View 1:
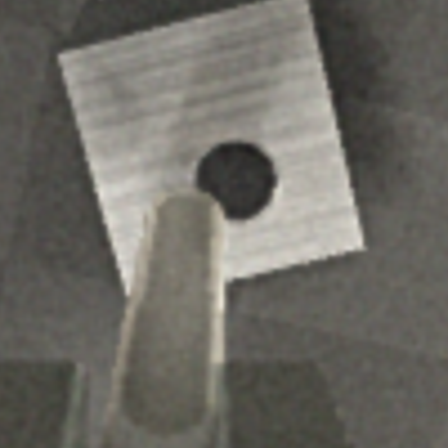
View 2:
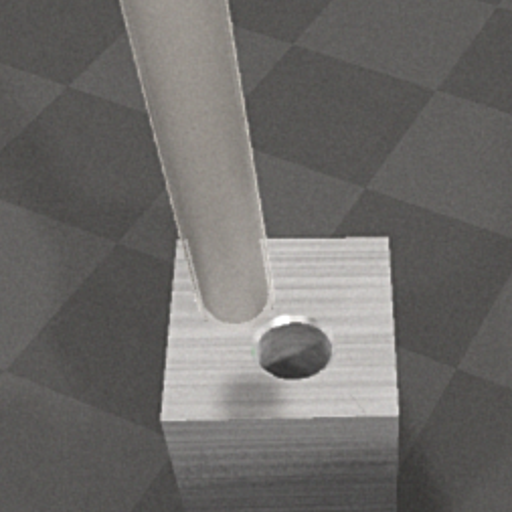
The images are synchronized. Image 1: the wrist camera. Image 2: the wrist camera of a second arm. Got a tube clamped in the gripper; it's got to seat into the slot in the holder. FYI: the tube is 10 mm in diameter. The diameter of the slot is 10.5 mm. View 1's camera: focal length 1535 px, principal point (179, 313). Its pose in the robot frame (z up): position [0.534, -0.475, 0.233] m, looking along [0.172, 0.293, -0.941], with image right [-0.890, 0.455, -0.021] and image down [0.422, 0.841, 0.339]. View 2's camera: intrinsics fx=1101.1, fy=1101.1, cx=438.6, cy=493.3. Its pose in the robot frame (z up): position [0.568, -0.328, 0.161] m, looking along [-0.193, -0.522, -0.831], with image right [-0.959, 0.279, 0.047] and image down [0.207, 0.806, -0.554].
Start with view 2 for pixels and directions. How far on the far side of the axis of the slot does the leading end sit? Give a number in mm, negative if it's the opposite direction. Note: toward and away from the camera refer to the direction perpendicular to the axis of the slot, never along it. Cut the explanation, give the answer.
-0.2
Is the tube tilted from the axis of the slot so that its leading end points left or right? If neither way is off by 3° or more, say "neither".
neither
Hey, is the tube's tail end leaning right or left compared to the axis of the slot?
left
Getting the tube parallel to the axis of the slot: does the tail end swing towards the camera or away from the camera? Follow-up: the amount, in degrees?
away, 2°
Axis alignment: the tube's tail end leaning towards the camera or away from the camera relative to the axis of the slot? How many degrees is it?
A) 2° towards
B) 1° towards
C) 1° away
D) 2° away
A
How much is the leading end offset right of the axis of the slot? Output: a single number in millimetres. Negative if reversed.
-6.7
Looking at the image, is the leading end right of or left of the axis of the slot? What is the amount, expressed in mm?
left, 6.7 mm
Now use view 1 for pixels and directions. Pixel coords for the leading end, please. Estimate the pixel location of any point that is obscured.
(184, 223)
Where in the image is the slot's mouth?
(235, 183)
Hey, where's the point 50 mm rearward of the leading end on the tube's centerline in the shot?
(164, 406)
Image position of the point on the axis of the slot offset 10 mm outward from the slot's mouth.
(236, 204)
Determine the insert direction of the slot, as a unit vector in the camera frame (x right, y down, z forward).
[0.02, -0.34, 0.94]
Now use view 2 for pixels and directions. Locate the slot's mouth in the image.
(293, 347)
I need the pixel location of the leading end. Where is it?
(237, 304)
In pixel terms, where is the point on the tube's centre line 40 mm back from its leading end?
(181, 35)
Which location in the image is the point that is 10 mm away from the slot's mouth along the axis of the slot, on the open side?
(288, 296)
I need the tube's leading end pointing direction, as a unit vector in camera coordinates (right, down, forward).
[-0.02, 0.52, 0.86]
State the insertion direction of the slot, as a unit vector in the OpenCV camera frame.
[-0.05, 0.55, 0.83]
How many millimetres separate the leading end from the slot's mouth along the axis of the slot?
9.5 mm
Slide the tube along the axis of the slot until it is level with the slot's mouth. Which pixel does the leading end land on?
(244, 353)
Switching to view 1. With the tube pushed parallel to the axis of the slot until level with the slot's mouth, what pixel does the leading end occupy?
(185, 202)
